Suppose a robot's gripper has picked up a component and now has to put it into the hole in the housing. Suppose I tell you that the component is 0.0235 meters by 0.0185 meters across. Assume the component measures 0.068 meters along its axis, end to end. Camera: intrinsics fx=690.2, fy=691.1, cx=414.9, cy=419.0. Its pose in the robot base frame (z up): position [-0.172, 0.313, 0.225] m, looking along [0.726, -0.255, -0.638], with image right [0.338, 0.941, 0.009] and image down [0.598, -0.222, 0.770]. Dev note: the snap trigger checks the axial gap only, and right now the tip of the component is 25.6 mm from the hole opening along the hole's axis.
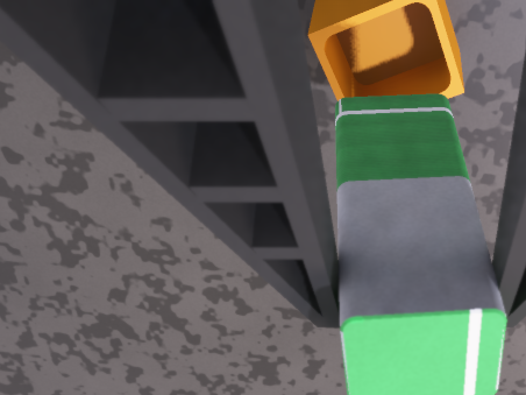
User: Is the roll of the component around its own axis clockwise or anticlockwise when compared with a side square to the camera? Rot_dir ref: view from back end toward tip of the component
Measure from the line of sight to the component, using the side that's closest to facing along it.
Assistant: Clockwise
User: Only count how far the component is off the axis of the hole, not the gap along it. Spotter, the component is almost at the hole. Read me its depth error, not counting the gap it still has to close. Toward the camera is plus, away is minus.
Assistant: -4.2 mm
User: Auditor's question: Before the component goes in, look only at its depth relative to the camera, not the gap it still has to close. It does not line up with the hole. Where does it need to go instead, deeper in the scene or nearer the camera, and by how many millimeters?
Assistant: Nearer the camera, 4.2 mm
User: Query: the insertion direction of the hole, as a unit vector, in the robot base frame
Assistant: [0.00, 0.00, -1.00]
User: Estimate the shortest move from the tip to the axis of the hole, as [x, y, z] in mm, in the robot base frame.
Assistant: [-4.5, 0.3, 0.0]
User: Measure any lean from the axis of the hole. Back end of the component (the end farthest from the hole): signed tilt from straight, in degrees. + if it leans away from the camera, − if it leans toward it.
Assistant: -1.8°
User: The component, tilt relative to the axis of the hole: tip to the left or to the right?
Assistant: Left
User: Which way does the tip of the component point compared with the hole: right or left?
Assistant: Left
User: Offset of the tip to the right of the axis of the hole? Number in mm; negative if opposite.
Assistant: 1.5
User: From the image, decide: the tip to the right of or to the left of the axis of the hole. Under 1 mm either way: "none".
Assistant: Right
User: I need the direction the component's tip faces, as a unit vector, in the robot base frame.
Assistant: [0.00, -0.08, -1.00]
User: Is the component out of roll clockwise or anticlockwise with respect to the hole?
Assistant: Clockwise
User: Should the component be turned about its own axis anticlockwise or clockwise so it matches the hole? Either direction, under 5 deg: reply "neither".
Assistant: Anticlockwise
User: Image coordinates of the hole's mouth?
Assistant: [388, 64]
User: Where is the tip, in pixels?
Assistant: [393, 138]
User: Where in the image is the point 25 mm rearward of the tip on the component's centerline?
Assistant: [401, 202]
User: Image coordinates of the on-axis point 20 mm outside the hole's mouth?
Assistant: [387, 106]
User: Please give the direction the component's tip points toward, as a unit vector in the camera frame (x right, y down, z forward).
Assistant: [-0.09, -0.75, 0.66]
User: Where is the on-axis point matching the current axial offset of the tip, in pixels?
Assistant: [386, 119]
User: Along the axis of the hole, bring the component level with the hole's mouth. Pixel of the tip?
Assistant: [394, 83]
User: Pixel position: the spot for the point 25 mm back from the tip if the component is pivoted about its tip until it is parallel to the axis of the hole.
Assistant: [391, 206]
